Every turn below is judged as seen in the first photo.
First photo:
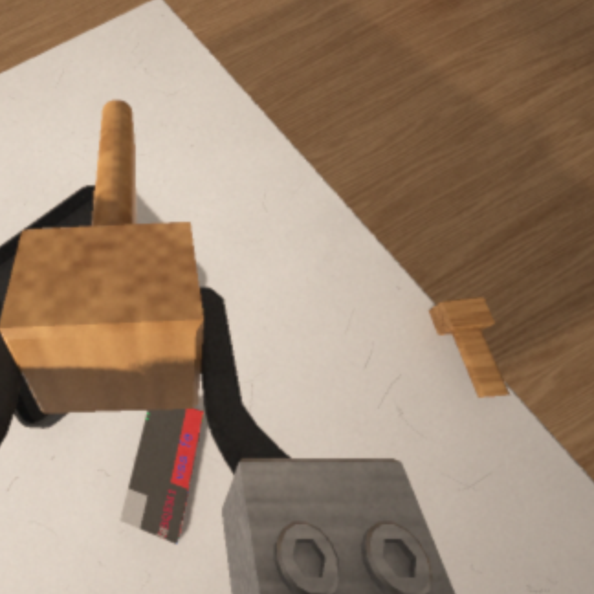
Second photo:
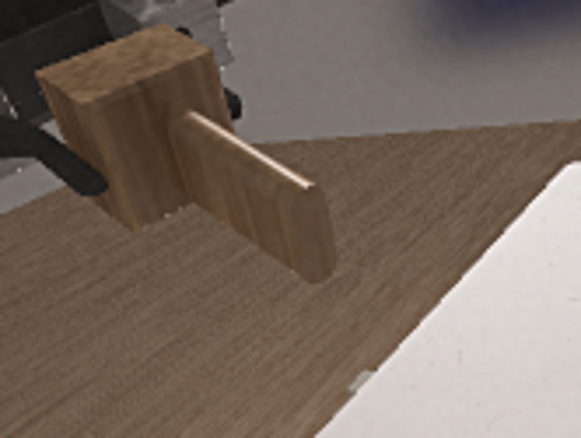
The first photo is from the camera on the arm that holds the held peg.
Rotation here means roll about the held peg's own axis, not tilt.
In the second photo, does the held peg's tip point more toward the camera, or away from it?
Toward
